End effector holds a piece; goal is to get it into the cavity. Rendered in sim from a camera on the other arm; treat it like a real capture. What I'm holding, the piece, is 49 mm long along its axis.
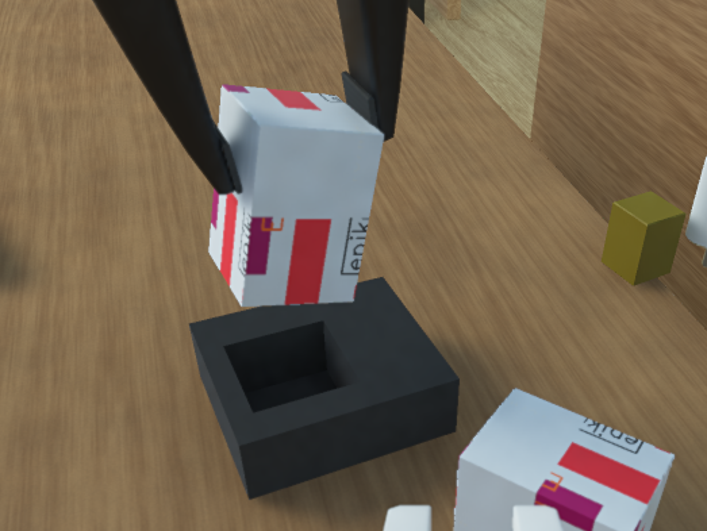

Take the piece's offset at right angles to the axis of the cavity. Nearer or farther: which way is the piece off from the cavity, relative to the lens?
Farther

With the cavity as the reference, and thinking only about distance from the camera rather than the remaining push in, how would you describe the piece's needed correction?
Closer to the camera

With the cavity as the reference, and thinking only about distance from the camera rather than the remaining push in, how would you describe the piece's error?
Further from the camera than the target

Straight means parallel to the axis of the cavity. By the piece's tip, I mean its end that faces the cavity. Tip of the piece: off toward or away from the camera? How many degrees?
Toward, 7°

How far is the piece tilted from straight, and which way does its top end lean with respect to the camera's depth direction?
7 degrees, top end away from the camera

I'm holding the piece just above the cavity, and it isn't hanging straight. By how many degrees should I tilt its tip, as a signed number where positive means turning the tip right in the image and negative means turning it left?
12°

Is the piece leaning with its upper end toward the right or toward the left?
Its upper end is leaning toward the right.

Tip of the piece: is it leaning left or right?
Left.
